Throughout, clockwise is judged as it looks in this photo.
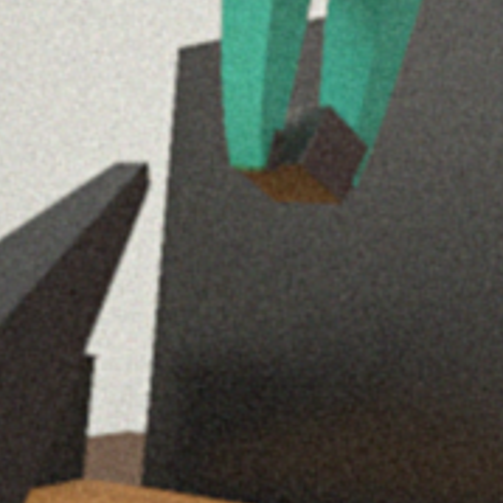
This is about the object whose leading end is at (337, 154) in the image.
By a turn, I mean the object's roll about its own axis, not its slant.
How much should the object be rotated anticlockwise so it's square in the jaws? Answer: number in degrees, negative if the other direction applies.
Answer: 24.6
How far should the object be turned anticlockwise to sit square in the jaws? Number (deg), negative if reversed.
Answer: 24.6
